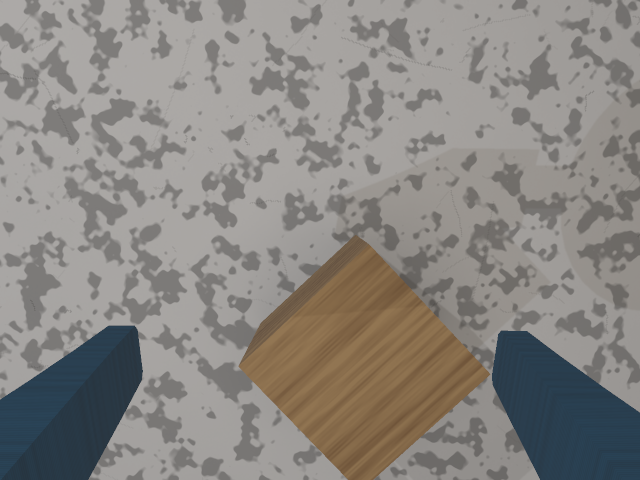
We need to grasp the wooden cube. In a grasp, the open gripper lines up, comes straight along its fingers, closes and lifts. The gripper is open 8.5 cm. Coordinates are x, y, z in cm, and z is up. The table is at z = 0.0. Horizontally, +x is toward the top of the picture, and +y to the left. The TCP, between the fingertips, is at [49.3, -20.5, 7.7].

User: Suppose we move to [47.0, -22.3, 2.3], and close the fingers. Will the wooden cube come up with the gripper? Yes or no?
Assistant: No

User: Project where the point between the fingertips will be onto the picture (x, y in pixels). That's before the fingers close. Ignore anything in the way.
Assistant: [369, 368]

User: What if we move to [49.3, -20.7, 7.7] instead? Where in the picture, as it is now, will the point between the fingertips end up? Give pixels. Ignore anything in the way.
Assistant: [328, 353]

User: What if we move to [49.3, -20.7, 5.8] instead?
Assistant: [326, 332]

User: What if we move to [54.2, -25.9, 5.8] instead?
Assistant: [515, 153]

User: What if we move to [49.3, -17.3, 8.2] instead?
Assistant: [177, 360]

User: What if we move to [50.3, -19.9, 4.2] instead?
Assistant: [302, 286]

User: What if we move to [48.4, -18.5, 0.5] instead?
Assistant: [268, 319]
